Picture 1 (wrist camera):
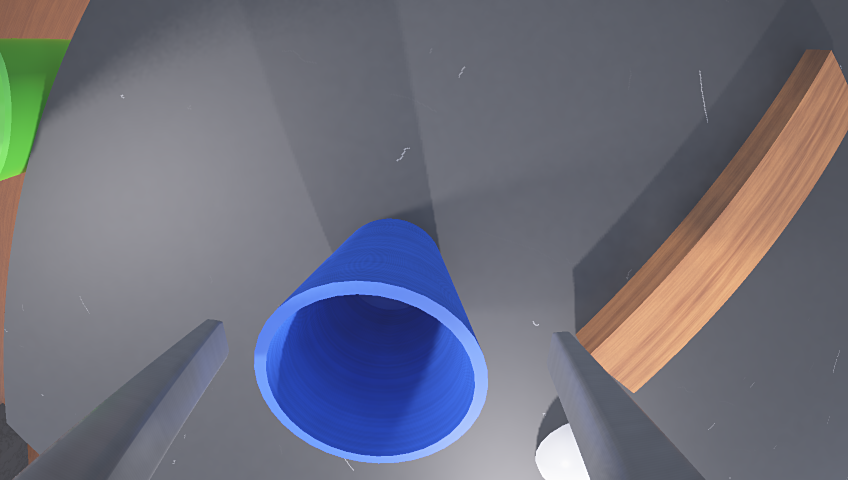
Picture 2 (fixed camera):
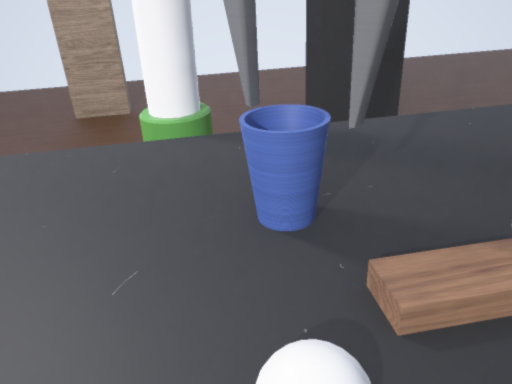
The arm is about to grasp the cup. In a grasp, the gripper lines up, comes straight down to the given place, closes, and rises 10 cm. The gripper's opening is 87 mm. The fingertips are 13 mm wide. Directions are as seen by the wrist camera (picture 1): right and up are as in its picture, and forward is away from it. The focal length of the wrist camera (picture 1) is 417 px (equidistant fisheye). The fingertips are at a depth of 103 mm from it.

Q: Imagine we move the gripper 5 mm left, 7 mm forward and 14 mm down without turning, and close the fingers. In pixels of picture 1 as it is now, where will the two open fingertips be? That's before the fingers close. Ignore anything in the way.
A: (226, 374) and (522, 388)

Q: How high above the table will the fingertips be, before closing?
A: 78 mm

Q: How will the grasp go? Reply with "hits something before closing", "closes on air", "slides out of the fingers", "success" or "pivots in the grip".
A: success
